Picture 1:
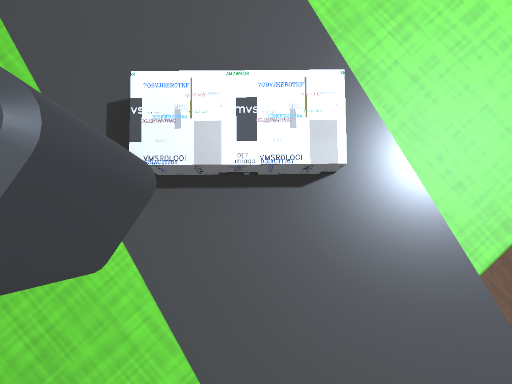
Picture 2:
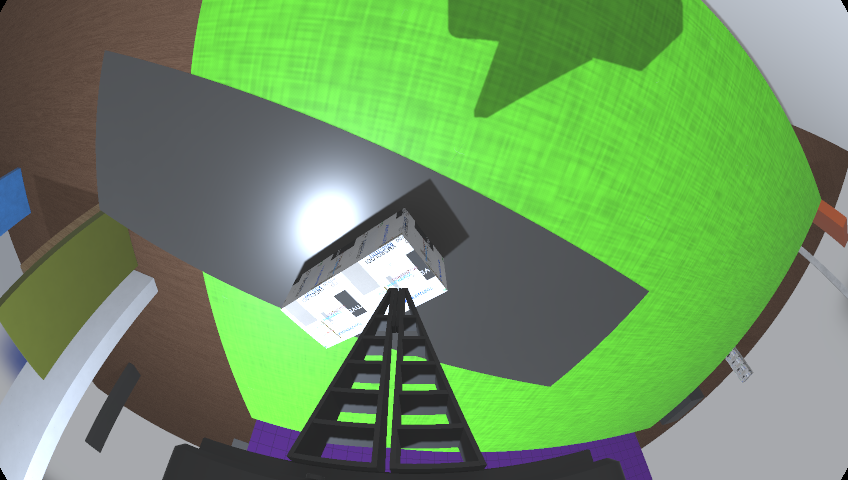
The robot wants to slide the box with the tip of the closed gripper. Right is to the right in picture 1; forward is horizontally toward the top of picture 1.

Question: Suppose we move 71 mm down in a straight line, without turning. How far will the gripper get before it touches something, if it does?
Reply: All the way
